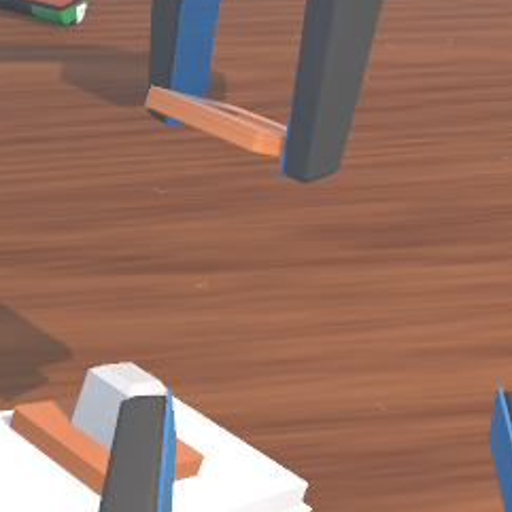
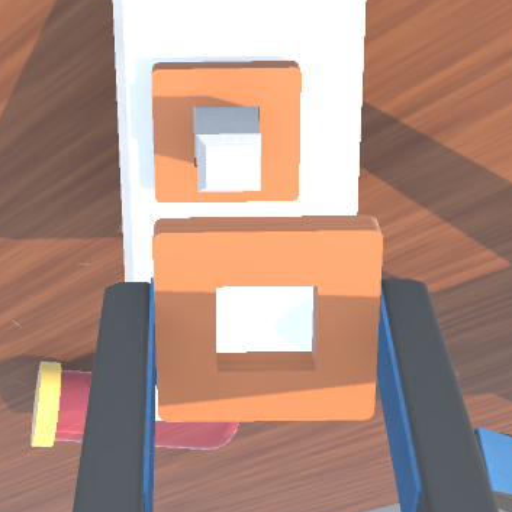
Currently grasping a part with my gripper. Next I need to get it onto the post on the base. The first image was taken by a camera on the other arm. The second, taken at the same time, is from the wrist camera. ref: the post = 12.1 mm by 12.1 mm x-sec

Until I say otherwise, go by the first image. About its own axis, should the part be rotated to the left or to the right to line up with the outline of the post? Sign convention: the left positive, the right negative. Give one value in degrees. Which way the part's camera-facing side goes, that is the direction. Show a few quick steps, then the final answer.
Across its leading end, its midline runs from [187, 114] to [297, 161]
Matched to the post, that would run from [187, 114] to [297, 161]
So it's rolled about 0°
Answer: 0

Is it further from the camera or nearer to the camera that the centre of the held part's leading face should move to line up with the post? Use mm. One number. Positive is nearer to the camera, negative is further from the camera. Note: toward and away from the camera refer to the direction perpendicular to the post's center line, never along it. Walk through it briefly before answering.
The first image: leading end at [240, 137], post at [131, 372]
The second image: leading end at [264, 311], post at [229, 167]
Let g be the gap along the axis, d the offset away from the first image's camera, and s the offset to the right in the first image
s ≈ 5.3 mm
In the first image it looks 50.6 mm out along the axis: 0.94 g + 0.34 d = 50.6
In the second image it looks 19.7 mm out along the axis: 0.45 g - 0.75 d - 0.48 s = 19.7
Solving: g = 53.0 mm, d = 2.2 mm
Answer: 2.2

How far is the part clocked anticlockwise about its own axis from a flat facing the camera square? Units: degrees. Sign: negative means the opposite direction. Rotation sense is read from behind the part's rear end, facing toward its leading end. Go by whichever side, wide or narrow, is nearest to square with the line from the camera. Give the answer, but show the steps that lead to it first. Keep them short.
Across its leading end, its midline runs from [187, 114] to [297, 161]
Square to the camera, that would run from [171, 113] to [309, 160]
So it's rolled about 35° clockwise
Answer: -35
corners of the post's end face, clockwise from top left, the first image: [102, 365], [130, 362], [159, 380], [132, 384]
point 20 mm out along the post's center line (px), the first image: [162, 282]
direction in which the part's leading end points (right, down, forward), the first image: [-0.33, 0.94, 0.09]
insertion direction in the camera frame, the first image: [-0.33, 0.94, 0.09]
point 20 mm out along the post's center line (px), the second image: [233, 220]
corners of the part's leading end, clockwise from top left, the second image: [153, 216], [377, 213], [368, 399], [159, 401]
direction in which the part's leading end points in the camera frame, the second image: [0.01, -0.32, 0.95]
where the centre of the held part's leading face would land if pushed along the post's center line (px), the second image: [245, 143]
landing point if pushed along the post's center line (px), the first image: [157, 377]

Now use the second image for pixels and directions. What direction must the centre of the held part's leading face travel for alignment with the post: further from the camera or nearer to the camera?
further
